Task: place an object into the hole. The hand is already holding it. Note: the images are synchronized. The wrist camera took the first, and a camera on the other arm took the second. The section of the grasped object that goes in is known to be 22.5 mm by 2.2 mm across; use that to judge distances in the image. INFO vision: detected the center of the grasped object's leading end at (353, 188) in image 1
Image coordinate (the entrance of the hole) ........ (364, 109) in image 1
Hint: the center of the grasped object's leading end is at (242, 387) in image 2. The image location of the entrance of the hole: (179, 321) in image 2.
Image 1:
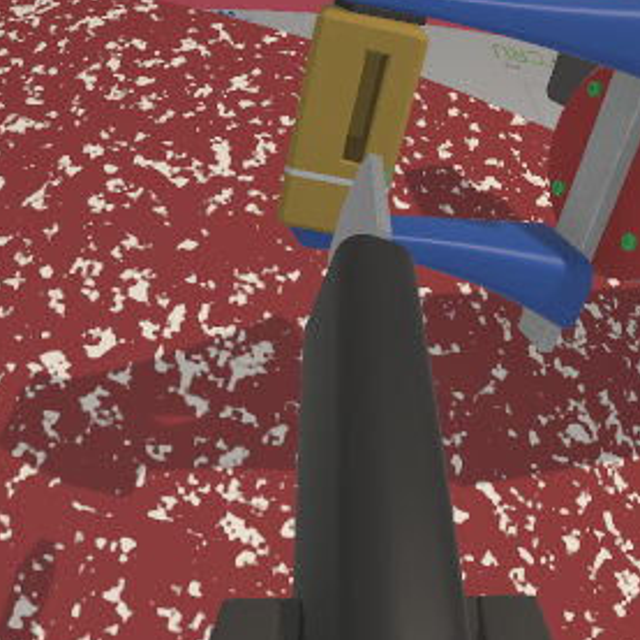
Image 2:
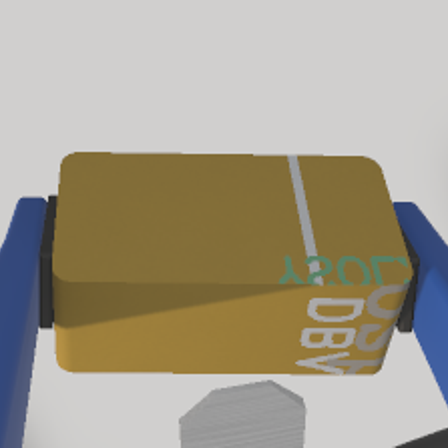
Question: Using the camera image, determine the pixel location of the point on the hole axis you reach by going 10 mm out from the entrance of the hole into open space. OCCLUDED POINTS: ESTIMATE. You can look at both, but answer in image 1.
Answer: (364, 120)
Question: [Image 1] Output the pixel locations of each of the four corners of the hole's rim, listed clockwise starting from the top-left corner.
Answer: (367, 51), (388, 56), (361, 164), (341, 160)
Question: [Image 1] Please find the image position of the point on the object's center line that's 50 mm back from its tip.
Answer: (359, 347)
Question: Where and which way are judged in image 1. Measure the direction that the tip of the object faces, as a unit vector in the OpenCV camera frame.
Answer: [-0.04, -0.74, 0.67]
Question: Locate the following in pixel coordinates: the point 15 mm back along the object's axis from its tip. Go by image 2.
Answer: (242, 436)
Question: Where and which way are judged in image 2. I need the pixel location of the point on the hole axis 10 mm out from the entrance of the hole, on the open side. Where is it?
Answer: (176, 356)
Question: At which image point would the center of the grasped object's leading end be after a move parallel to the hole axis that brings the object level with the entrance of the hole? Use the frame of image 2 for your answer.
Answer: (253, 325)
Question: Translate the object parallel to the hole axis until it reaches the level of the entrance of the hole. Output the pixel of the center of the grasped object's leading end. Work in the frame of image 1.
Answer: (354, 160)
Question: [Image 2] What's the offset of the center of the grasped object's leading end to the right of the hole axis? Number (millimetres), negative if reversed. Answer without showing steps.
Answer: 12
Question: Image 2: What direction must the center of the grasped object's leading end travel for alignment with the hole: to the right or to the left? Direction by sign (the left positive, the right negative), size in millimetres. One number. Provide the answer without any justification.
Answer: 12
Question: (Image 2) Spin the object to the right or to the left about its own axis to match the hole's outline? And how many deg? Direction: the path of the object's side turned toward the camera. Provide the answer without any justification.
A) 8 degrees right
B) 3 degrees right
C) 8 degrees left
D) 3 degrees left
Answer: C
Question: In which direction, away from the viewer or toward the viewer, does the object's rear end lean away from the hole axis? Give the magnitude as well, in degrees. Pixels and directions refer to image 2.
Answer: toward, 2 degrees
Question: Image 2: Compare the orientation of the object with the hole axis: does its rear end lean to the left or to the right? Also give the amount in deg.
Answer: right, 6 degrees
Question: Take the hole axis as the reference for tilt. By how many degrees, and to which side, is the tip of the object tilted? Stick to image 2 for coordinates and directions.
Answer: 6° to the left
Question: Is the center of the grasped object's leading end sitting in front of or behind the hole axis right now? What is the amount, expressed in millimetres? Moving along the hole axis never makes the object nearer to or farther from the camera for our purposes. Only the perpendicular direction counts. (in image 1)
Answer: behind, 12 mm
